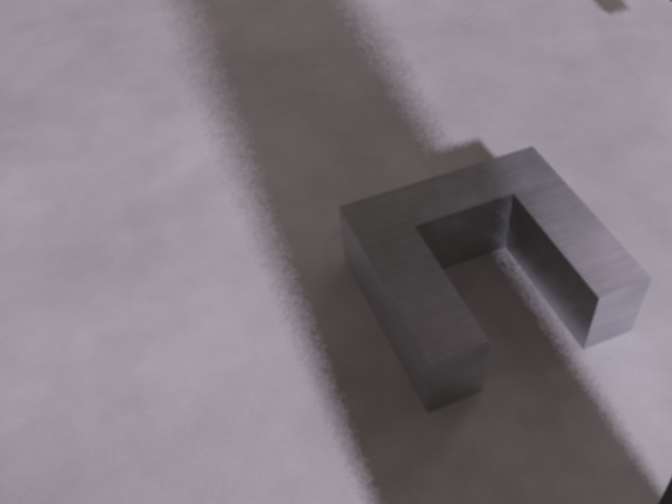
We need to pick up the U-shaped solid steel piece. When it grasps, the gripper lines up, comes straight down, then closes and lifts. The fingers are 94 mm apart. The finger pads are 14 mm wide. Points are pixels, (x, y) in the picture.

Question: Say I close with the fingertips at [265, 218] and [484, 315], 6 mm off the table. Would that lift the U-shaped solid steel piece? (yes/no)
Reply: yes
